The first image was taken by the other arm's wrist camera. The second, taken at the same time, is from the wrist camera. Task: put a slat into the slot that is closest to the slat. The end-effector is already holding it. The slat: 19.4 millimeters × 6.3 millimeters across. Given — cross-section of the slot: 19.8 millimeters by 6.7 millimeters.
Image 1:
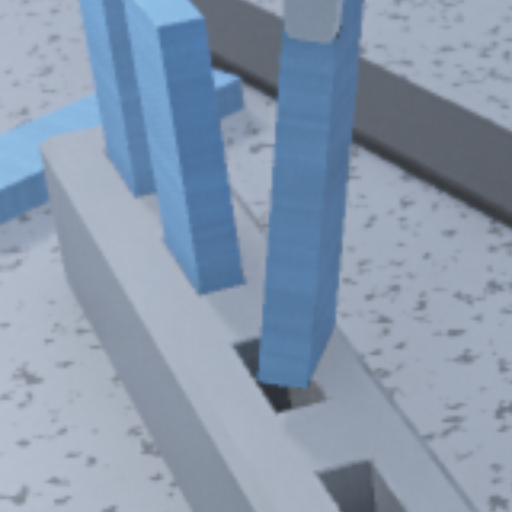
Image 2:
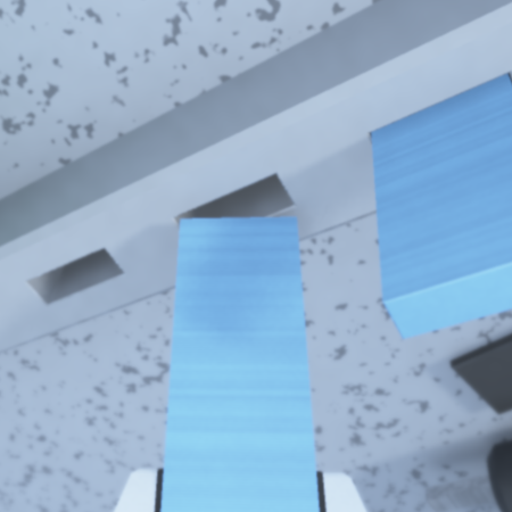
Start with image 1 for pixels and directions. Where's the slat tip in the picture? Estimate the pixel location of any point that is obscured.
(297, 354)

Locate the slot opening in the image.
(278, 370)

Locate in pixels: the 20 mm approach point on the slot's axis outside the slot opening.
(258, 229)

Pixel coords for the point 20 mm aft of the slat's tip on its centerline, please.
(309, 207)

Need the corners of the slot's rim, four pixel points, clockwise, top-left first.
(231, 343), (280, 330), (328, 398), (277, 412)

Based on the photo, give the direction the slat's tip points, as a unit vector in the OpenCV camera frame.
[-0.12, 0.86, 0.50]

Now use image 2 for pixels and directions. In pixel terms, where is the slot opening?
(232, 212)

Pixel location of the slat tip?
(238, 230)

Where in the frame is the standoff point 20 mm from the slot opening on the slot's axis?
(217, 288)

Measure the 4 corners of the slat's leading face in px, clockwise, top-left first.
(180, 218), (296, 215), (294, 241), (182, 243)

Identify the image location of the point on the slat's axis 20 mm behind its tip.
(238, 324)

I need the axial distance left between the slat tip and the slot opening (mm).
1.7

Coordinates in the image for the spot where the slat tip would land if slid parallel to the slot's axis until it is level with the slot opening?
(239, 224)

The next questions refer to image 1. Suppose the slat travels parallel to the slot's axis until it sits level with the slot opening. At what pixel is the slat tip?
(299, 365)

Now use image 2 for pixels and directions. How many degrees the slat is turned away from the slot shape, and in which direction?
29° clockwise

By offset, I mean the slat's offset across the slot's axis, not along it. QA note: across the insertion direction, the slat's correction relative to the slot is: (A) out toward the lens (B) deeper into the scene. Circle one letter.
A

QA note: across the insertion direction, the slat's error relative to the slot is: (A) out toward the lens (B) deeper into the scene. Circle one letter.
B

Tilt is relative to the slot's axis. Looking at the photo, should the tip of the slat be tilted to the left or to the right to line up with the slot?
To the right.

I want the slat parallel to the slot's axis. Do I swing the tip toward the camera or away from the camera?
Away

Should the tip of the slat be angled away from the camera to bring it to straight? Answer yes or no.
yes

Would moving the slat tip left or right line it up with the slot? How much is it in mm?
1.5 mm left

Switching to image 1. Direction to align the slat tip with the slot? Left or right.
Left
